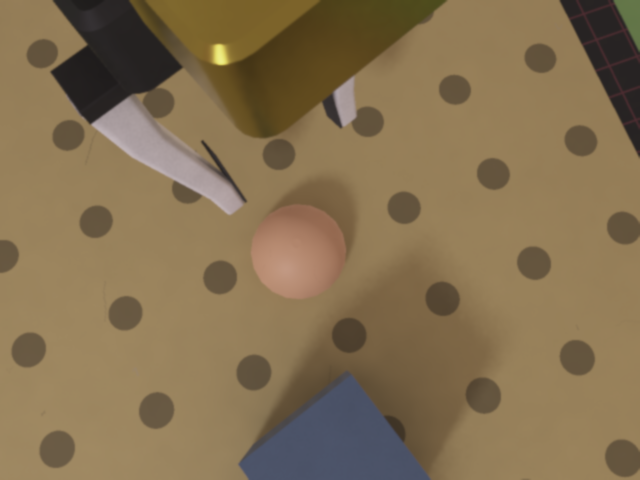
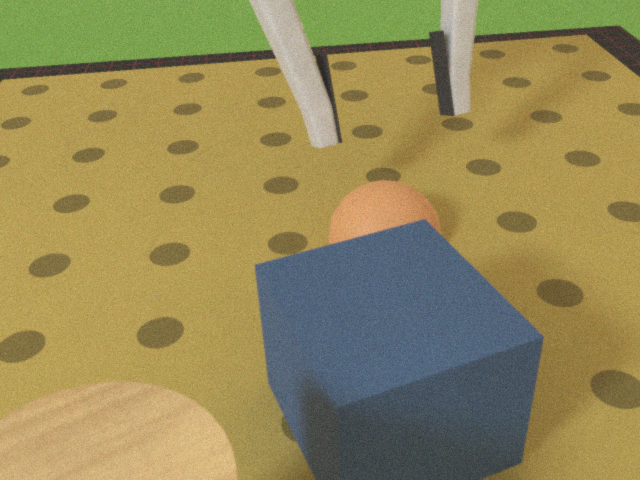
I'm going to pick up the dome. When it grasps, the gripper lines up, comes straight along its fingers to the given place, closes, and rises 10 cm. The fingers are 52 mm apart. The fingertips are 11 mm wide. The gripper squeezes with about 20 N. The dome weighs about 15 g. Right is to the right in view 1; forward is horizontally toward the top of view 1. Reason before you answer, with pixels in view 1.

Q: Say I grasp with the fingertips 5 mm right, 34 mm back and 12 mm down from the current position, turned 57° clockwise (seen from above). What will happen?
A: Open fingertips: (245, 220) and (355, 256)
Their height above the table: 19 mm
Way in: clear.
The fingers overlap it by 4 mm from their tips.
They meet a corner or a slope.
That's too steep for friction to hold.
Answer: It slips out of the fingers as they lift.
